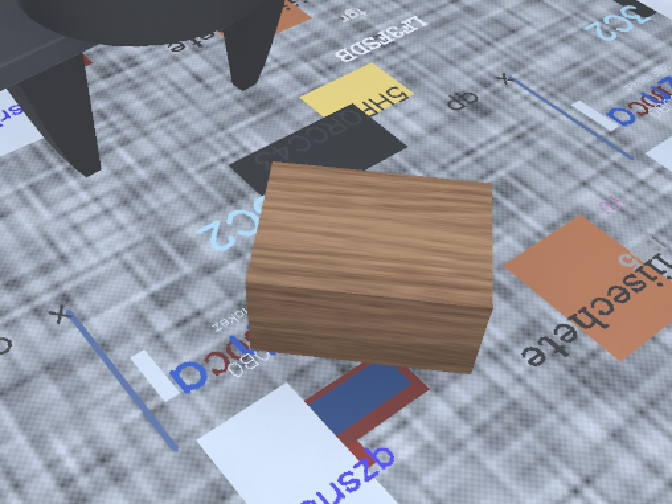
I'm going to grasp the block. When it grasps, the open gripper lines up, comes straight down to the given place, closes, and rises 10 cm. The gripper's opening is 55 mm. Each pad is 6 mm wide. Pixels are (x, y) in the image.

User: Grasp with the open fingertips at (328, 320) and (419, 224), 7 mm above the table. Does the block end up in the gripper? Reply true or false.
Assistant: false
